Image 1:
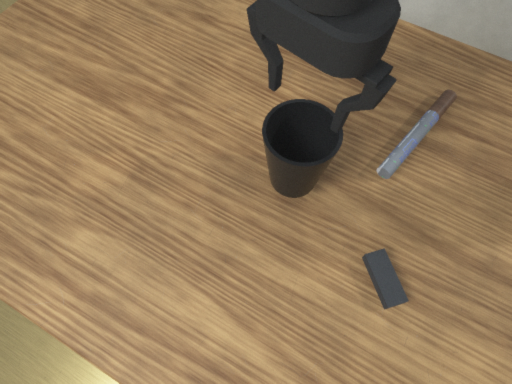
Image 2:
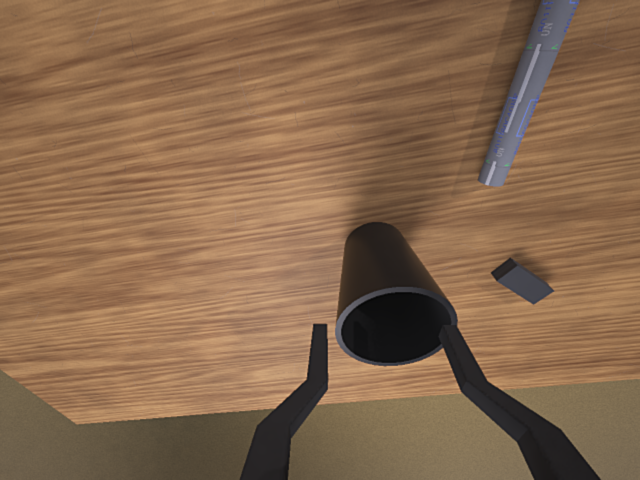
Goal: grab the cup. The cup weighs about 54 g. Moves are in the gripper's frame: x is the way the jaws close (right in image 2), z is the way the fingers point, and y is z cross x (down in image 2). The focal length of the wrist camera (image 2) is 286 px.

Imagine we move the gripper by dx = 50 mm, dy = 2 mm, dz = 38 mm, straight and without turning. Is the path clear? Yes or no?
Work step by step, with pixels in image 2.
Path of the gripper's tip: [383, 330] to [451, 283]
Height above the table: 95 mm to 57 mm
After 19 mm, a finger hits the cup at [354, 308].
Answer: No
